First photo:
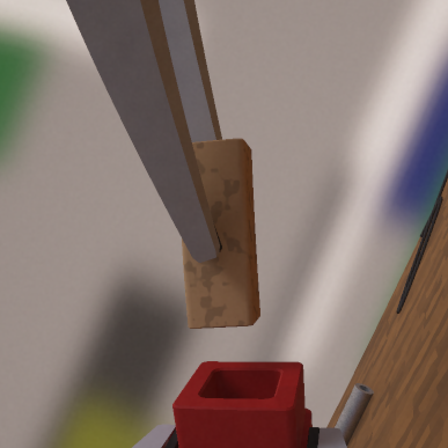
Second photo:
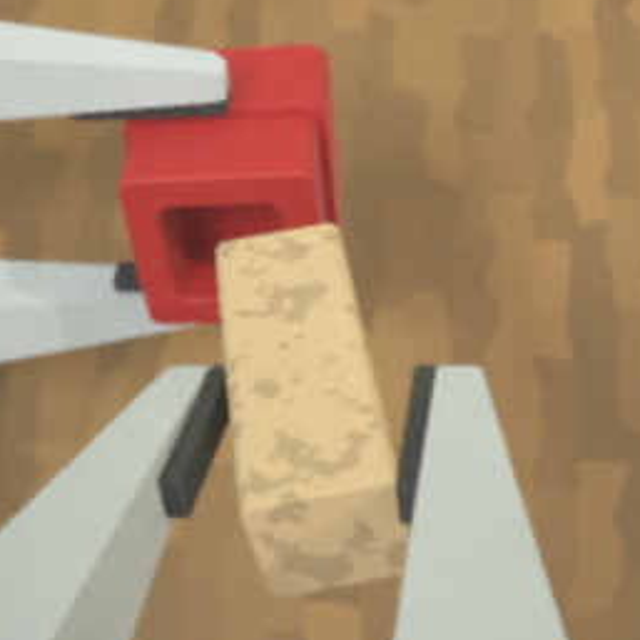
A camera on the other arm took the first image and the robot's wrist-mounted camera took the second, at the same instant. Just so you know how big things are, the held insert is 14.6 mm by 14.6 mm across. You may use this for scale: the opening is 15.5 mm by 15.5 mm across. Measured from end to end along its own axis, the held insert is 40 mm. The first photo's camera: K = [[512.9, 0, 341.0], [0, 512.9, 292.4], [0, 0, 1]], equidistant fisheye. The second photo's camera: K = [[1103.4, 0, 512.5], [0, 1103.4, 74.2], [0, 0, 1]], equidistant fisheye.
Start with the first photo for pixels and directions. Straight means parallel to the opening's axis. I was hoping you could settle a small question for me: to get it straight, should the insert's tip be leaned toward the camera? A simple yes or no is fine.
No
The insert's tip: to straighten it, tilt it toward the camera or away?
Away, by 8°.
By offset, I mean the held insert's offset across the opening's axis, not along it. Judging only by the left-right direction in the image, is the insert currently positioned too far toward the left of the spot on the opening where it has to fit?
Yes
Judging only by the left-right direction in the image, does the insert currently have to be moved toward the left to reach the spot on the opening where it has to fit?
No
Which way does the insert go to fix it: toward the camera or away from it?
Toward the camera, 9.6 mm.
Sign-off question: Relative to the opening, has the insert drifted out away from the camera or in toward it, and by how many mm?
Out away from the camera, 9.6 mm
